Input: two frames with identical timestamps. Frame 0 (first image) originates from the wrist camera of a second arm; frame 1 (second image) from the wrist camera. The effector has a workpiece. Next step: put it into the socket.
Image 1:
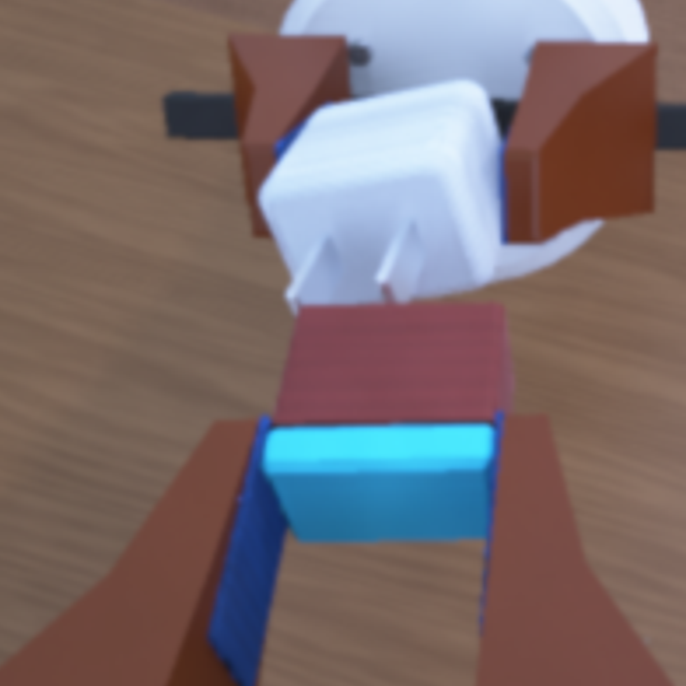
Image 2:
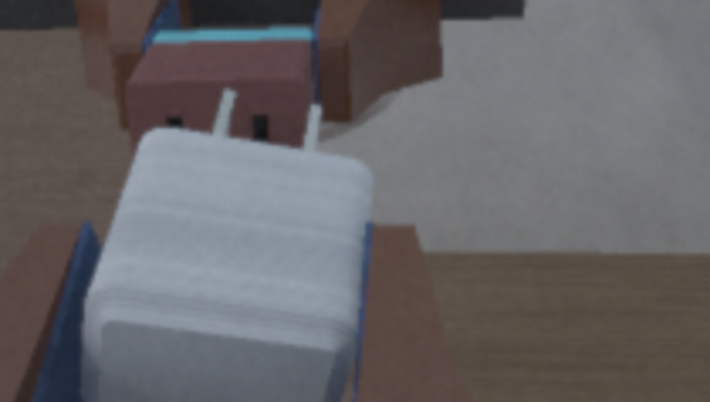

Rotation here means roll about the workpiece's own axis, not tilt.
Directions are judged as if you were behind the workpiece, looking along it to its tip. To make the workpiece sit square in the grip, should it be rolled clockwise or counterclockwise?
counterclockwise
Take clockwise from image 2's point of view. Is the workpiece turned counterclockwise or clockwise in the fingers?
clockwise
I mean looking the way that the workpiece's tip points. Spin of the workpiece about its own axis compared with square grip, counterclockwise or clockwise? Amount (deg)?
13° clockwise
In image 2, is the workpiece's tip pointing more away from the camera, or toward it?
away
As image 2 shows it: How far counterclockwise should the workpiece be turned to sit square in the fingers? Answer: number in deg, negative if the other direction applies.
13
